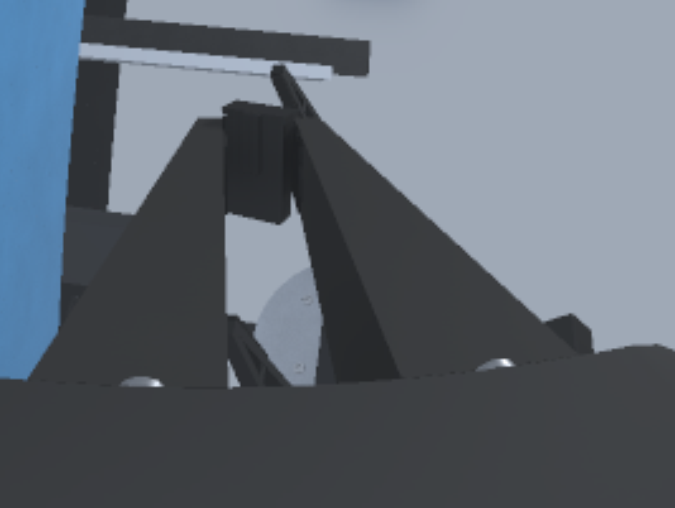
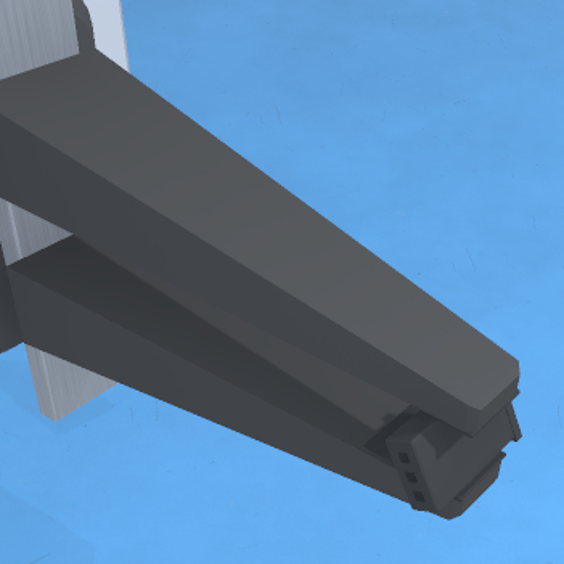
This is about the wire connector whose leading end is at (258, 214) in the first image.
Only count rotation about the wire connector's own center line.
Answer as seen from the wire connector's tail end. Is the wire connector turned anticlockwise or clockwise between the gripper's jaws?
clockwise
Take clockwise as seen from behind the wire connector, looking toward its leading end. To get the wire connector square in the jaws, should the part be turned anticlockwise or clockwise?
anticlockwise
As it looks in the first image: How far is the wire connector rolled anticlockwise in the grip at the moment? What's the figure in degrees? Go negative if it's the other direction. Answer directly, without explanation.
-30
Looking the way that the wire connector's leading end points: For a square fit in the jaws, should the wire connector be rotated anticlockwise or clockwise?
anticlockwise
